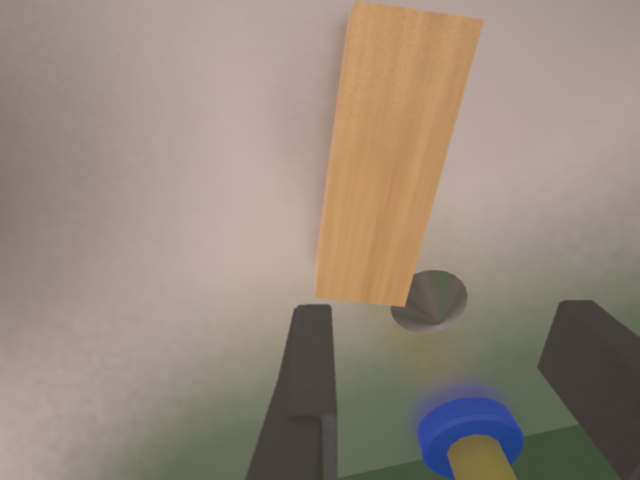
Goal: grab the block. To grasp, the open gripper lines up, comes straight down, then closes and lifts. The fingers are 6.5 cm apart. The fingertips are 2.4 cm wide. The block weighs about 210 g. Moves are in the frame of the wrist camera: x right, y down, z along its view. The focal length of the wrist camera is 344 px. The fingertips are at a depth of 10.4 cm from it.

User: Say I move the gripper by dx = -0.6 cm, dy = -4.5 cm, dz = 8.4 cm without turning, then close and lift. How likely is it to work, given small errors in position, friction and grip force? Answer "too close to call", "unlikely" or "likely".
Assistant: too close to call
